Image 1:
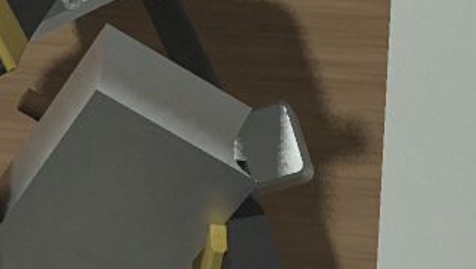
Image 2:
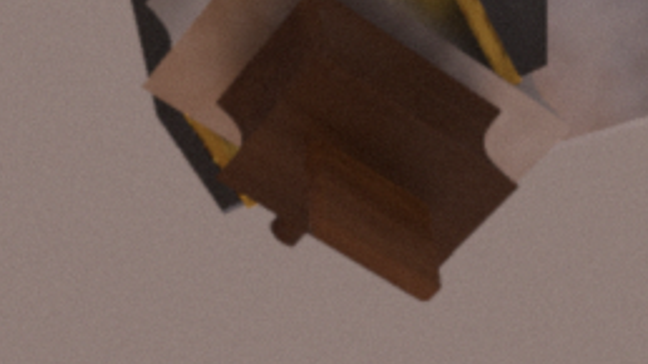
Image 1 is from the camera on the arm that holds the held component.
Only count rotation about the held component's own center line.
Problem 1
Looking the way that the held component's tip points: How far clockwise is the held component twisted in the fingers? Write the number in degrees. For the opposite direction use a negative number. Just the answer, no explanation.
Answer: 25
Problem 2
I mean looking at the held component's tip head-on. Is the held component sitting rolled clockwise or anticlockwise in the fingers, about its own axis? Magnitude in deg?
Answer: 25 deg anticlockwise
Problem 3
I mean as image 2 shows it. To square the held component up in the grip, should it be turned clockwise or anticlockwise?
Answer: Clockwise
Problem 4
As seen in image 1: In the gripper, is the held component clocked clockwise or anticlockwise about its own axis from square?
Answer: Clockwise
